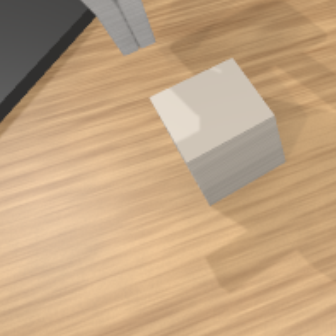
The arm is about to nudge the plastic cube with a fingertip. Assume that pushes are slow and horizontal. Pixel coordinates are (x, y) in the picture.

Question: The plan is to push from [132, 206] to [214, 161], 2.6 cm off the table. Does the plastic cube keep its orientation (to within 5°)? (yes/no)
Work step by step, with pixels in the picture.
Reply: In the picture, it goes mostly right.
The center of mass is at [221, 131]. Projected to the push's height, it's at [218, 124].
The push's line passes below the center of mass.
Pushing right, below the center of mass, turns it counterclockwise.
Answer: no
